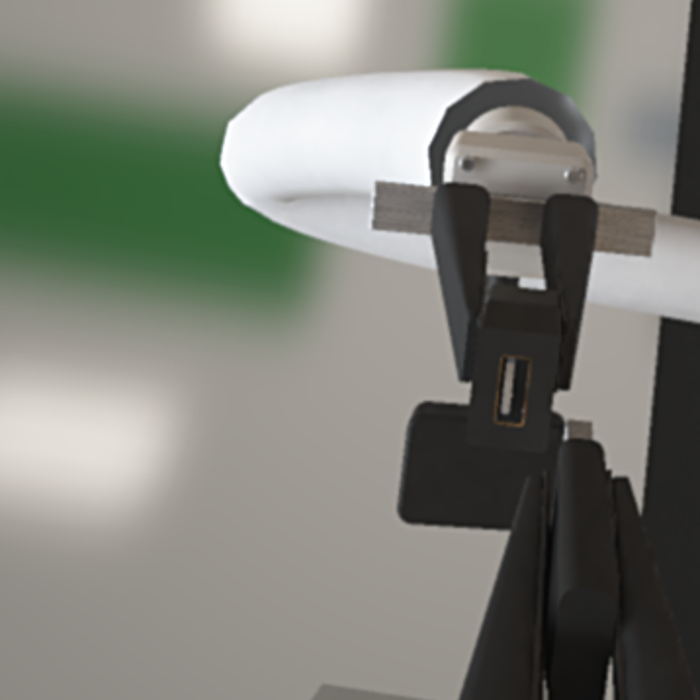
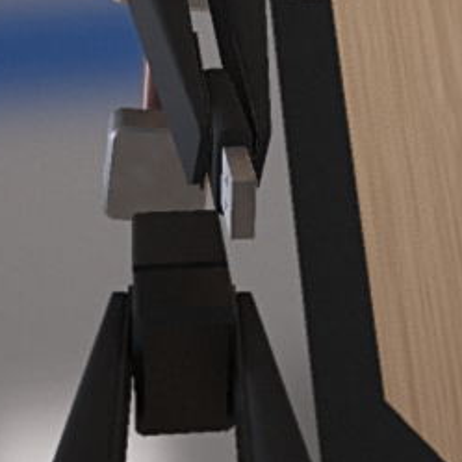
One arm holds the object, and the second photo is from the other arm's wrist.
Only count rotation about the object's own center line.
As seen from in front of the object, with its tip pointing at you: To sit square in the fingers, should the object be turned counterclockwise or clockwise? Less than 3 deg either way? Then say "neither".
Clockwise

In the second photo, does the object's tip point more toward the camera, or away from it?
Toward
